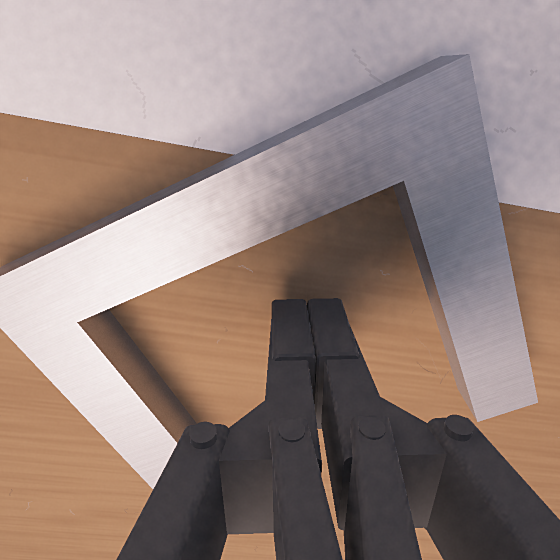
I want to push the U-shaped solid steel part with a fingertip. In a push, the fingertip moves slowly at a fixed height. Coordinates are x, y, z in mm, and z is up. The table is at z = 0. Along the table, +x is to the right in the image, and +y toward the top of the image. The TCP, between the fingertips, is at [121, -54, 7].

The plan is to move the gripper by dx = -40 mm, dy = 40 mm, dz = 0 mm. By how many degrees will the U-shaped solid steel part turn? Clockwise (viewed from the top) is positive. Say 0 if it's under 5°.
0
